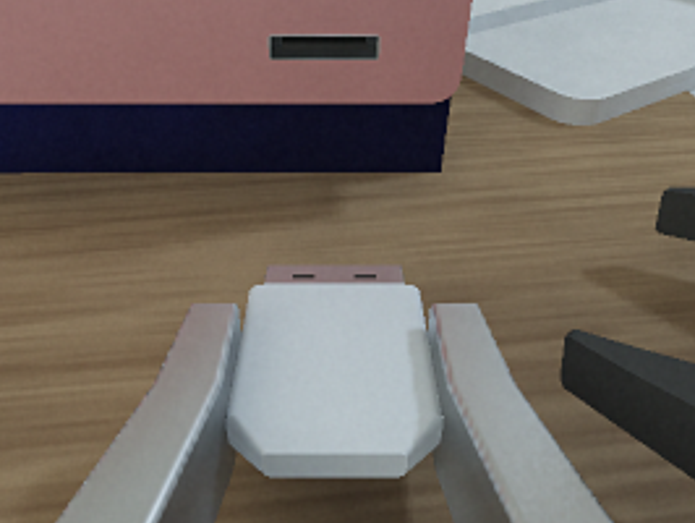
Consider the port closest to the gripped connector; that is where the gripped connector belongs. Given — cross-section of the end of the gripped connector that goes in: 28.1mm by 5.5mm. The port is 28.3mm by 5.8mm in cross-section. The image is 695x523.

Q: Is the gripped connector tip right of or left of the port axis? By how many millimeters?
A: Right, 2 mm
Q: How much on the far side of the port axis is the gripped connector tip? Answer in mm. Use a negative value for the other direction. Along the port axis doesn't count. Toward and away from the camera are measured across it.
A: 25
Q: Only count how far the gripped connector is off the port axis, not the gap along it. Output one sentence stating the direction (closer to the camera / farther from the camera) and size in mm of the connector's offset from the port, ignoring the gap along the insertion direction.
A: The connector is 25 mm farther from the camera.
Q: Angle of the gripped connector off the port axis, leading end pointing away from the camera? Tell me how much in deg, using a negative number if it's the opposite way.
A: 4
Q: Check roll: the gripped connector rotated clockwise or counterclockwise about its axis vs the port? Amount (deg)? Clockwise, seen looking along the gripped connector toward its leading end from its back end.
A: 0°
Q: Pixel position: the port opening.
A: [324, 47]
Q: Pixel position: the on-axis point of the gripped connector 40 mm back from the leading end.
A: [334, 429]
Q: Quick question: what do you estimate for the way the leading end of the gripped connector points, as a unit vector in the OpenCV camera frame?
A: [0.00, -0.59, 0.81]
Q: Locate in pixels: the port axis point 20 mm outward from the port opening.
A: [323, 78]
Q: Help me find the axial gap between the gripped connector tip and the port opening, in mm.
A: 62 mm
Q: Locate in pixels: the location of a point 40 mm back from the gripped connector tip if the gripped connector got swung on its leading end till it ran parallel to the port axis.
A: [336, 440]
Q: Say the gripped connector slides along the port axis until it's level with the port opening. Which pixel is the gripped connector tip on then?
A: [332, 133]
